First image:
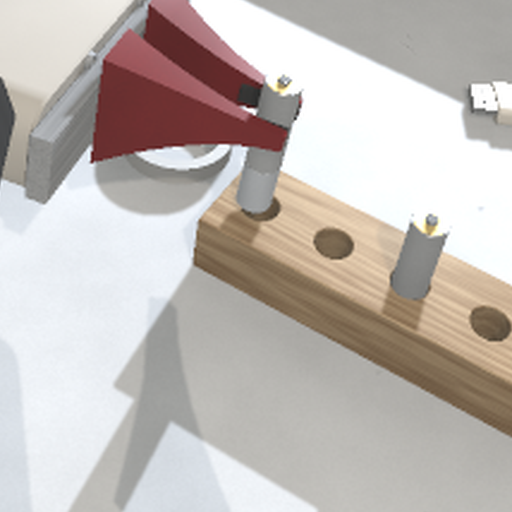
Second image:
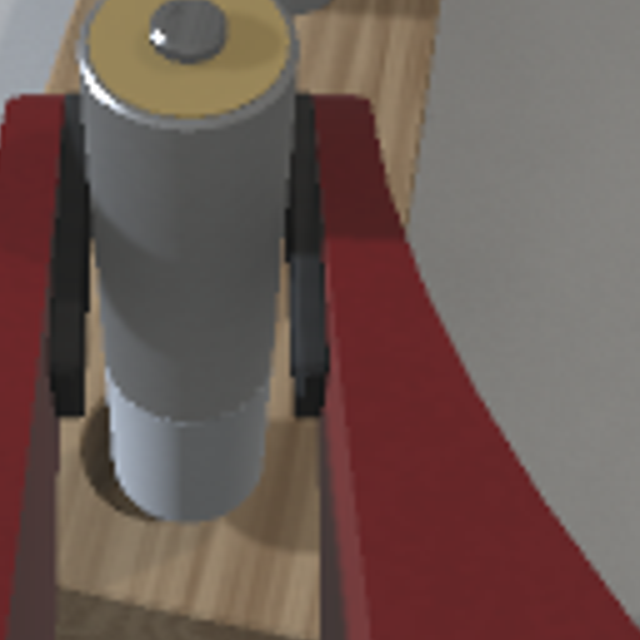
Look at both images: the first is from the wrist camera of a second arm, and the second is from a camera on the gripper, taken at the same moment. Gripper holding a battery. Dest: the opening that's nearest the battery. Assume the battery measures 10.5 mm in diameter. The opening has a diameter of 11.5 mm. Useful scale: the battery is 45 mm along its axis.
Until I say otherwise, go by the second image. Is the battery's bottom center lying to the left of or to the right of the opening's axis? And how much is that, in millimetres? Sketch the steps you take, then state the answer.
Bottom at (188, 458), opening at (163, 447)
Gap along the axis ≈ 2.9 mm
Pushed straight in, it lands at (186, 474)
Its miss has a component of 25.8 px to the right
Scale that way ≈ 13.83 px/mm
Offset = 25.8 / 13.83 = 1.9 mm
=> 1.9 mm right
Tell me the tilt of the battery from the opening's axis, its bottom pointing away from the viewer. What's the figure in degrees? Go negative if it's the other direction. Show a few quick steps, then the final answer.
If it were straight, the battery would be seen about 24° from end-on
It's seen about 26° from end-on
Its top leans 26 - 24 = 2° away from the viewer, so its bottom points toward the viewer
=> -2
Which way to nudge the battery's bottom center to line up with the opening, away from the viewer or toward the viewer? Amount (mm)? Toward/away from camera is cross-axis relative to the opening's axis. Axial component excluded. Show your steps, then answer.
The second image: bottom at (188, 458), opening at (163, 447)
The first image: bottom at (253, 200), opening at (260, 206)
Let g be the gap along the axis, d the offset away from the second image's camera, and s the offset to the right in the second image
s ≈ 1.9 mm
In the second image it looks -0.6 mm out along the axis: 0.41 g + 0.91 d - 0.02 s = -0.6
In the first image it looks 1.1 mm out along the axis: 0.69 g - 0.2 d - 0.69 s = 1.1
Solving: g = 2.9 mm, d = -1.9 mm
=> 1.9 mm away
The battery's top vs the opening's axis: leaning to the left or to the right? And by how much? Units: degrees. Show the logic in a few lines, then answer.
Bottom at (188, 458)
30 mm back along its center line: (188, 212)
If it were straight, that would be at (222, 233)
The difference has a component of 36.3 px to the left
At about 18.56 px/mm, that's 36.3 / 18.56 = 2.0 mm
Its top leans asin(2.0 / 30) = 4° that way, so its bottom points to the right
=> 4° left
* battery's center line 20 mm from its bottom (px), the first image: (266, 149)
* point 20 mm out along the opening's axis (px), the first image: (269, 157)
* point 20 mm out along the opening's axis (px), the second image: (179, 314)
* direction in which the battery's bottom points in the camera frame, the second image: [0.00, 0.65, 0.76]
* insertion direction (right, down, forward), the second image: [-0.06, 0.61, 0.79]
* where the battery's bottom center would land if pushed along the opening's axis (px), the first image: (252, 207)
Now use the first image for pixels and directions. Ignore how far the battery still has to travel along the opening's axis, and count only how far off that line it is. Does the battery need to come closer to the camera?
No.
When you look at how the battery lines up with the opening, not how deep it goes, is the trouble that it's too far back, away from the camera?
No
